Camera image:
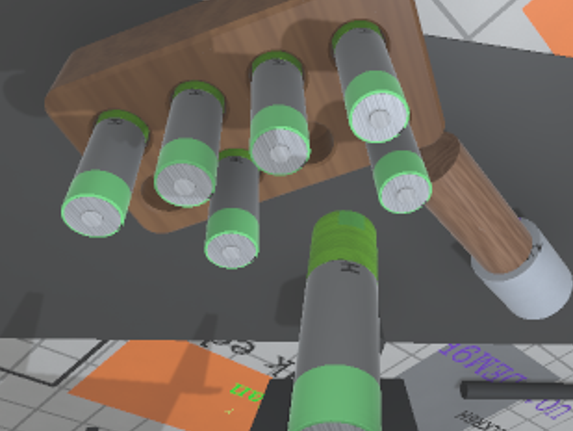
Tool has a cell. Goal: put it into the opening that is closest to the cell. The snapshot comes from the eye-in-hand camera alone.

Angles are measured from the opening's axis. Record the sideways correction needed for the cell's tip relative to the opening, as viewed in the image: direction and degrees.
Left, 8°
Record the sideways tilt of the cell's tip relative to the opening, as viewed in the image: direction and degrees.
Right, 8°
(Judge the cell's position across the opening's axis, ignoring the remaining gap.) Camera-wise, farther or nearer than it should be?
Nearer
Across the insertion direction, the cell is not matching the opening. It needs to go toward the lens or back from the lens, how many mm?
Back from the lens, 17.8 mm.
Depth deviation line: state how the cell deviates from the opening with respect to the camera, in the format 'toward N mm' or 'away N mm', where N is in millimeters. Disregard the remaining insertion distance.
toward 17.8 mm
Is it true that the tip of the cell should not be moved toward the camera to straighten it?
No
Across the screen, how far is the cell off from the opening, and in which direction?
7.9 mm to the right
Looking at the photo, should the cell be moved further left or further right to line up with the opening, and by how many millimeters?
Further left, 7.9 mm
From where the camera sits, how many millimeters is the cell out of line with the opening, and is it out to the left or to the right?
7.9 mm, to the right
